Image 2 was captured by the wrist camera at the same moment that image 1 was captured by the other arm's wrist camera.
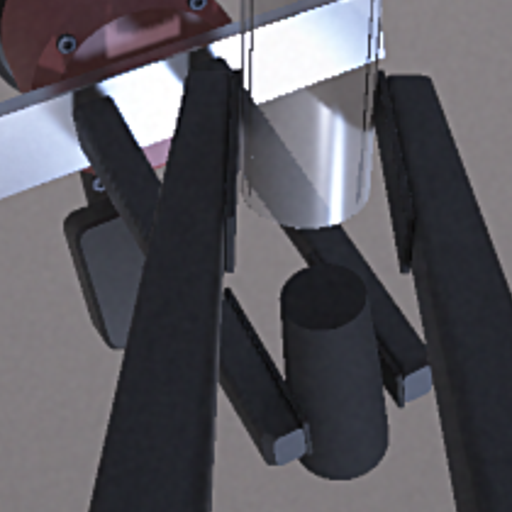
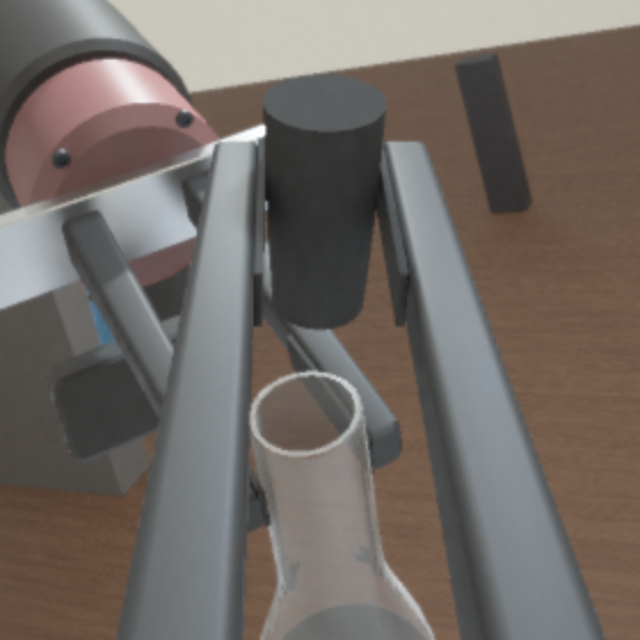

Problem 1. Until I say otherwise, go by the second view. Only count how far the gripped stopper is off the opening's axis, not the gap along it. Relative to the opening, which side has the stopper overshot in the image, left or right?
Right
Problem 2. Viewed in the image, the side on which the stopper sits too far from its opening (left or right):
Right
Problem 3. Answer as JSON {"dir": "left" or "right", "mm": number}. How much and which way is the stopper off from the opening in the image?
{"dir": "right", "mm": 5}
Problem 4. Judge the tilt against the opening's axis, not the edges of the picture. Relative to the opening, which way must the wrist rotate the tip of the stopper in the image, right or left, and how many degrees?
Right, 8 degrees
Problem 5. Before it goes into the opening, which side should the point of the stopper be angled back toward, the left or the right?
It should be angled back toward the right.
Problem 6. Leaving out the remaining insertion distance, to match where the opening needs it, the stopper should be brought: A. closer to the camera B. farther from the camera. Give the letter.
B
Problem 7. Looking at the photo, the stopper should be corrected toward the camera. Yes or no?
No
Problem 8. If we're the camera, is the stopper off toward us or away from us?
toward us
